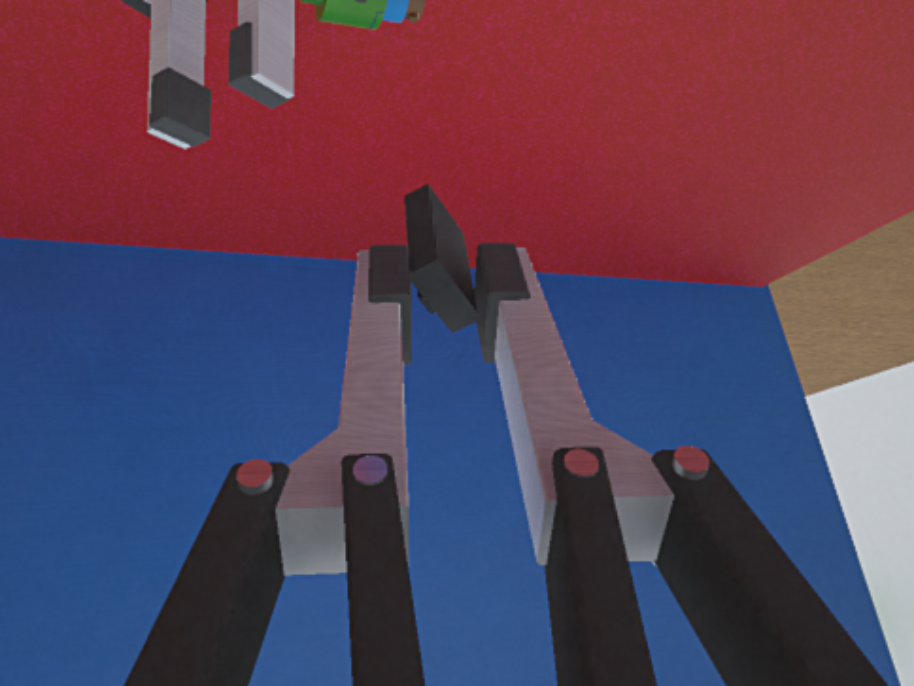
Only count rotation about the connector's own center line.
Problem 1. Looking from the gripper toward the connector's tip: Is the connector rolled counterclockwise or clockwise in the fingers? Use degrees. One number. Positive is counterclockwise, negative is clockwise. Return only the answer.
31
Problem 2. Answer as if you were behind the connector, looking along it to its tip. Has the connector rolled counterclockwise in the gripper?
yes
